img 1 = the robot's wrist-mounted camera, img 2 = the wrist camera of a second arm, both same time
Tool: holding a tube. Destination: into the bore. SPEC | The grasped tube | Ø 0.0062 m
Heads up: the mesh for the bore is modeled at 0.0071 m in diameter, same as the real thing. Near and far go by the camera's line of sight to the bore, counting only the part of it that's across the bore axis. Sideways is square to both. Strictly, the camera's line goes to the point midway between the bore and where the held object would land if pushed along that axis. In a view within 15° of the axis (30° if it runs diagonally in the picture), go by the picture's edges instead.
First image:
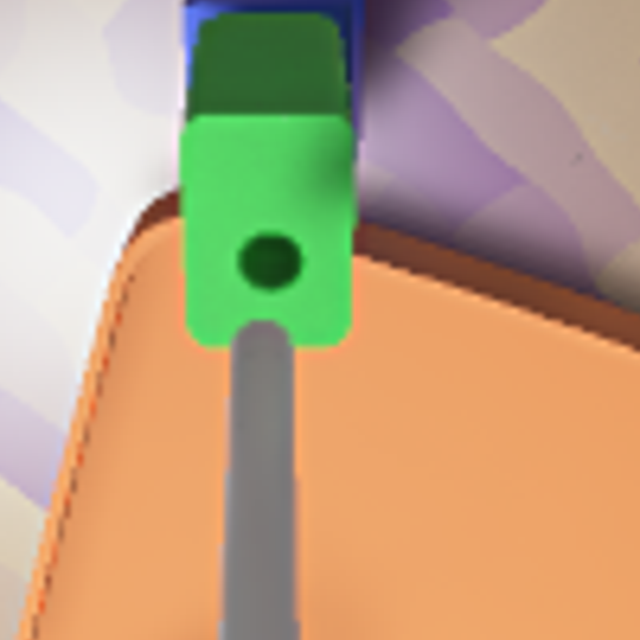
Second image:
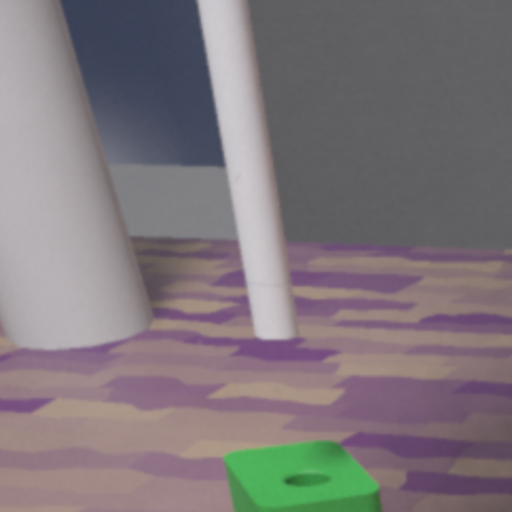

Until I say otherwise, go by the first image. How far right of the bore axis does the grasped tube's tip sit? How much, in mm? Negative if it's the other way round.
-1.0
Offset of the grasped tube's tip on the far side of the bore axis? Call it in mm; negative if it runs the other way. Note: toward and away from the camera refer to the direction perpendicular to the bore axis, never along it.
-0.2
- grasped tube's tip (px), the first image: x=261, y=346
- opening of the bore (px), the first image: x=271, y=262
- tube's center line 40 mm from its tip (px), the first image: x=259, y=549
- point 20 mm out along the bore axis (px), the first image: x=271, y=333
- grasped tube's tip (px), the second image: x=277, y=334
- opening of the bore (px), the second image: x=307, y=478
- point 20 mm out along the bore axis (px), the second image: x=287, y=356
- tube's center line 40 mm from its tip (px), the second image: x=229, y=43
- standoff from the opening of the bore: 23.4 mm
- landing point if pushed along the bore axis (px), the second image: x=301, y=478
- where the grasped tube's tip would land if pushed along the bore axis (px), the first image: x=262, y=260
